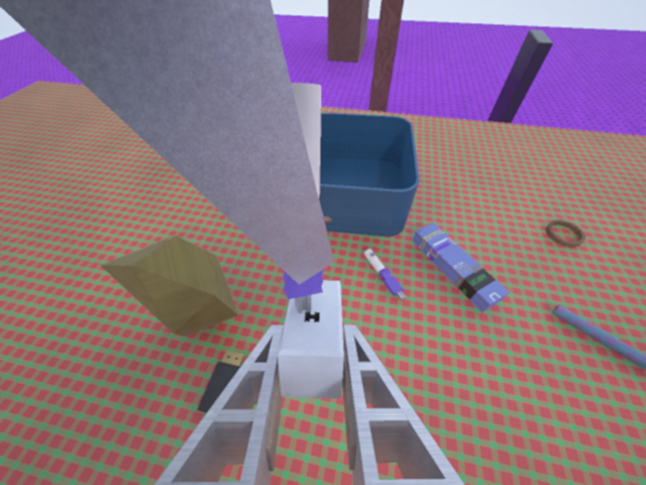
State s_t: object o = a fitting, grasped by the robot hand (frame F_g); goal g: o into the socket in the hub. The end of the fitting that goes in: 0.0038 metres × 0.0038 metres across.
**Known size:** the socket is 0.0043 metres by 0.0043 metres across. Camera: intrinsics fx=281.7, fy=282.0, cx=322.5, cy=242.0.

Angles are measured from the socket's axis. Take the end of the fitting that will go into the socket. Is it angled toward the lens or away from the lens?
Toward the lens

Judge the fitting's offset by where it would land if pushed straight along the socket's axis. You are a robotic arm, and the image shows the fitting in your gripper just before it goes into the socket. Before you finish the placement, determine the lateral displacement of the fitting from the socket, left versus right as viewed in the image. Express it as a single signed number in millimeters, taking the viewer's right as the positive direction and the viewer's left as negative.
-3 mm

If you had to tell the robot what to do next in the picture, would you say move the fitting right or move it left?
I'd say move it right.

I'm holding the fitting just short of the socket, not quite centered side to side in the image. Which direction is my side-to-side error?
Leftward.

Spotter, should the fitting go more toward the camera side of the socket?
Yes

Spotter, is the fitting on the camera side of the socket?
No

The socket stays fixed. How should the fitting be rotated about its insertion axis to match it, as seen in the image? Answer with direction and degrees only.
clockwise 22 degrees
